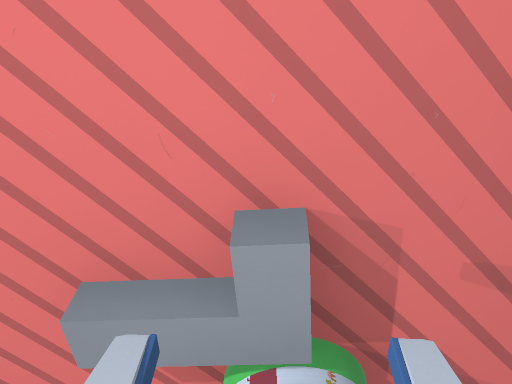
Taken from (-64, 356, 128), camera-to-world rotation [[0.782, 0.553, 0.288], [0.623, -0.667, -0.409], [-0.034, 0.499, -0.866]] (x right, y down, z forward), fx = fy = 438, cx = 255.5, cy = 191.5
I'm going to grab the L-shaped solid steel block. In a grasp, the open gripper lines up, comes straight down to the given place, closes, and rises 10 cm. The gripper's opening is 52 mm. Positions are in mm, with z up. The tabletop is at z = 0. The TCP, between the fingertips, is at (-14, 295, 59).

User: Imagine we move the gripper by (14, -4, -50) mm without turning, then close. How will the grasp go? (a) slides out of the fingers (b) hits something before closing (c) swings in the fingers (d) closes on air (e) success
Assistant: e

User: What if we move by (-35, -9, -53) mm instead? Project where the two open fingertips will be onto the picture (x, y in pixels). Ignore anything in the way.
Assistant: (89, 177) and (252, 177)
